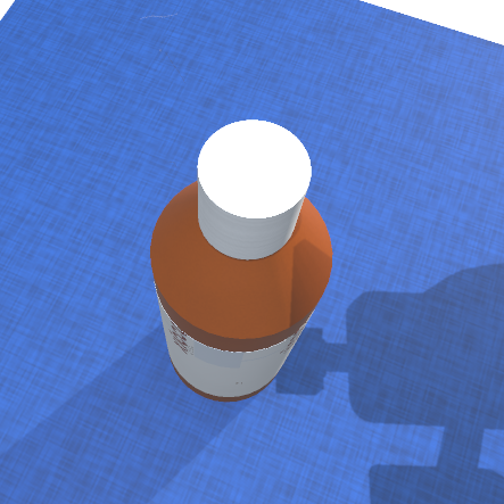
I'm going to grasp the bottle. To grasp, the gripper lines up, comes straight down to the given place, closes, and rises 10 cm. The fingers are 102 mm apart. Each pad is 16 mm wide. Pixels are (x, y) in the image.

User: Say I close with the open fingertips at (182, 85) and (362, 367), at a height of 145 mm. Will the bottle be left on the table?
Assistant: No.
